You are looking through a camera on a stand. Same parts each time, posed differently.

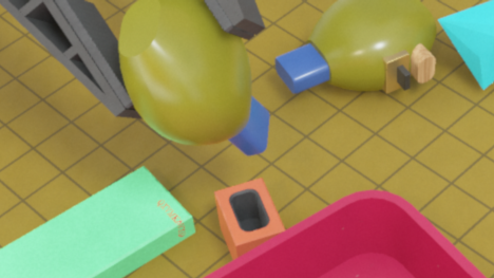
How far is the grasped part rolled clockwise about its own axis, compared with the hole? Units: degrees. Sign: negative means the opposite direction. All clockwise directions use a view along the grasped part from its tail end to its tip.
27
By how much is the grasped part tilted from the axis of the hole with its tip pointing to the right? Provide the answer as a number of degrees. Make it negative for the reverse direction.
28
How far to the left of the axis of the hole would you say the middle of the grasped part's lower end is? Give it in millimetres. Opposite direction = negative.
-5
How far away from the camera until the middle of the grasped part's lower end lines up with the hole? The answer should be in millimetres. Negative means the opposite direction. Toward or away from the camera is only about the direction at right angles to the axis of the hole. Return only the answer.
-7
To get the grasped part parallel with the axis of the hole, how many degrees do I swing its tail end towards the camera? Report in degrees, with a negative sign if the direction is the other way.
-7

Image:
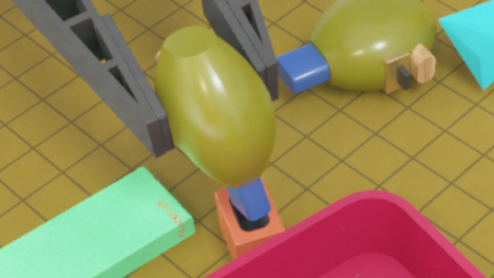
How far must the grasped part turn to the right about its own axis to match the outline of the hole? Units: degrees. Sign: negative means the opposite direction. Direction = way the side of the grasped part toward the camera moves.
-12
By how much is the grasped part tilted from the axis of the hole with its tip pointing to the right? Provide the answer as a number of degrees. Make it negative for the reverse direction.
10
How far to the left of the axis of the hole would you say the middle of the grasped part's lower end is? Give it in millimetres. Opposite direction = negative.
-1
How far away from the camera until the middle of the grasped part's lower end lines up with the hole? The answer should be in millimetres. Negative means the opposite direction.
5
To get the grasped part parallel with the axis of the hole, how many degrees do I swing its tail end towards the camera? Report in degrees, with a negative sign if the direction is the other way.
14

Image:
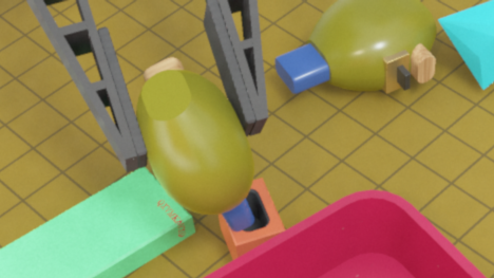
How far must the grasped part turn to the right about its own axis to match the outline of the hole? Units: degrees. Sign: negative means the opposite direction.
0
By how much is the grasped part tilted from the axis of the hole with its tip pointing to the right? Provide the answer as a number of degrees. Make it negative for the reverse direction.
14
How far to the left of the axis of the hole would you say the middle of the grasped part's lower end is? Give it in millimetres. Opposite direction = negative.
3
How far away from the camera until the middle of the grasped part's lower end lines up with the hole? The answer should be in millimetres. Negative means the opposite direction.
1
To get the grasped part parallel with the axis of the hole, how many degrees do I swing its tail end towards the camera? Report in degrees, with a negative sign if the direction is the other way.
-3

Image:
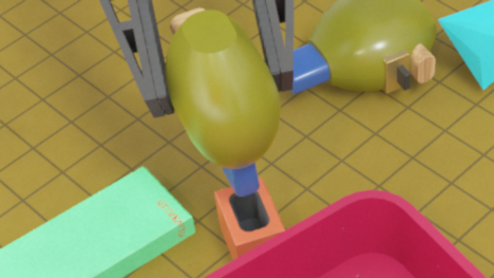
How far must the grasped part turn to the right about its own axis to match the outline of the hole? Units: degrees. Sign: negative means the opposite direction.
-4
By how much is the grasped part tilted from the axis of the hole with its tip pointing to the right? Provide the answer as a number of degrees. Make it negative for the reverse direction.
3
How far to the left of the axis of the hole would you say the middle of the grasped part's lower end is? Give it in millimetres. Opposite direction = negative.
1
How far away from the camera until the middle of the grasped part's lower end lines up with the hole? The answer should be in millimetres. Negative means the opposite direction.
-3
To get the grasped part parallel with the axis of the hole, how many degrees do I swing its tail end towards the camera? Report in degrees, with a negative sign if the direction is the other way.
2

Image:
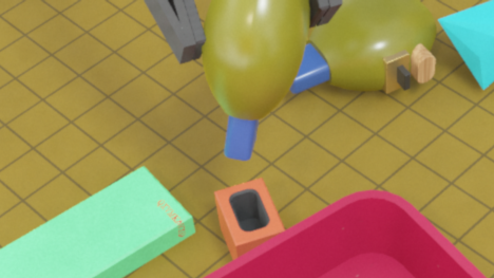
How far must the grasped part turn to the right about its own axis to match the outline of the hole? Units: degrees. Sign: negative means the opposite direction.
26
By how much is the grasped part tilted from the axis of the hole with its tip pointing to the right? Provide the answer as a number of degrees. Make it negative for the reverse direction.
-15
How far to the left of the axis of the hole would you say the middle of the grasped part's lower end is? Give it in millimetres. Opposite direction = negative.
0
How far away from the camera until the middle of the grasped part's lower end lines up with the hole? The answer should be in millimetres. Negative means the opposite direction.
0
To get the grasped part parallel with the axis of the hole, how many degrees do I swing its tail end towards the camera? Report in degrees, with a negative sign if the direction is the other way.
17

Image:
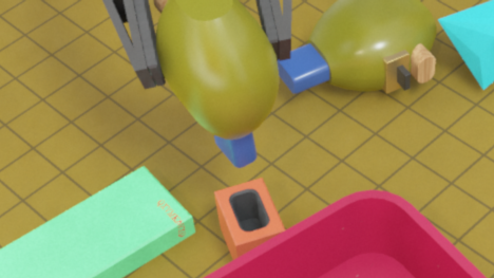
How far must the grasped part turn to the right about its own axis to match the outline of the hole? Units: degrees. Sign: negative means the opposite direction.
-13
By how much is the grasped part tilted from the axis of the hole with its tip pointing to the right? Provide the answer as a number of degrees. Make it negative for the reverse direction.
3
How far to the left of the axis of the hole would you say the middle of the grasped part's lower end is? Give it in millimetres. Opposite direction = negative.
1
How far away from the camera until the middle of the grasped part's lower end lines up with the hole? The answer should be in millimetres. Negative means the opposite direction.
-7

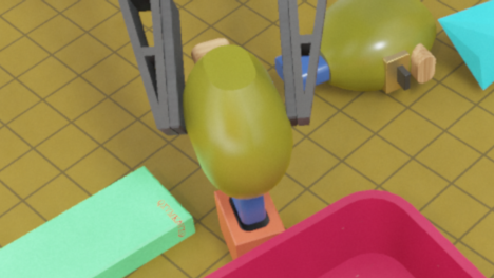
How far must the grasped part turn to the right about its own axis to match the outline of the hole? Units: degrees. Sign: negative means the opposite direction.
0
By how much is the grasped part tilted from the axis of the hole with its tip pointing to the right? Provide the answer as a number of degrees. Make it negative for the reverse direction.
0
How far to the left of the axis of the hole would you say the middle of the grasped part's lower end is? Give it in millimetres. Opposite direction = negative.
0
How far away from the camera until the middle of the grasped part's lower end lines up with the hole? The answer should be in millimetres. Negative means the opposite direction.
0
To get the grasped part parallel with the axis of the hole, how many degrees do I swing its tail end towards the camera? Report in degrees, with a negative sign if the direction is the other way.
0

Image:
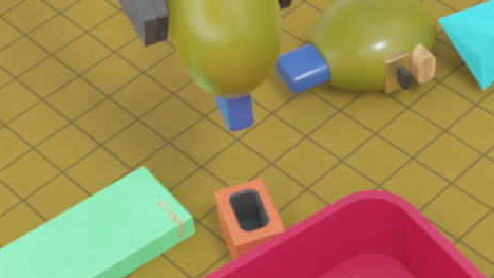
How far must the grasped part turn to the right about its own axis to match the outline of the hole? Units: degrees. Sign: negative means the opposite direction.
0
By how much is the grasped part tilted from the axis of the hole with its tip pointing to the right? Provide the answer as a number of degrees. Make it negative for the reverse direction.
0
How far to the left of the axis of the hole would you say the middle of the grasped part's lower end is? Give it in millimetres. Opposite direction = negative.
0
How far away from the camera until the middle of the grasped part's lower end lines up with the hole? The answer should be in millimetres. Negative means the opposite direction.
0
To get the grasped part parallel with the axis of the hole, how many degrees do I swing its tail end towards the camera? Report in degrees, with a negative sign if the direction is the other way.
0
